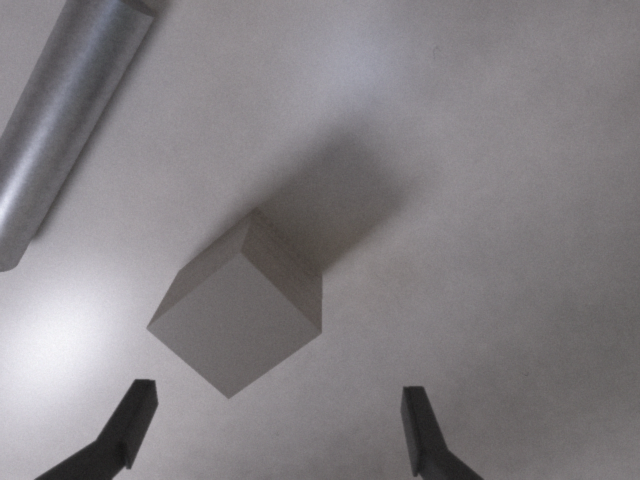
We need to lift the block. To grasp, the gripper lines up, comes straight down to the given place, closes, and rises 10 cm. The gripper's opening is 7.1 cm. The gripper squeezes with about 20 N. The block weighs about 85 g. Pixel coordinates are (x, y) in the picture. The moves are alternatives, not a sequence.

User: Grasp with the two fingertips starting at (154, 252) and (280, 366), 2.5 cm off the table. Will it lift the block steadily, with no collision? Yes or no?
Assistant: Yes

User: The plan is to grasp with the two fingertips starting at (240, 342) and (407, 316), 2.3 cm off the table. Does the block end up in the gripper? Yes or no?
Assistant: No

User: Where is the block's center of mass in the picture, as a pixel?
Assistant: (243, 299)

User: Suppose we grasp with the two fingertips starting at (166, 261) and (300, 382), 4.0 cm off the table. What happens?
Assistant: It's held firmly, and lifts cleanly.

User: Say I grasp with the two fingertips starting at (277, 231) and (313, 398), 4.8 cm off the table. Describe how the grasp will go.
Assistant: The fingers miss it, and close on air.

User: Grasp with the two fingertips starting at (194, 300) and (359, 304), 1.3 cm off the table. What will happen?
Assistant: A finger hits the block on the way in.
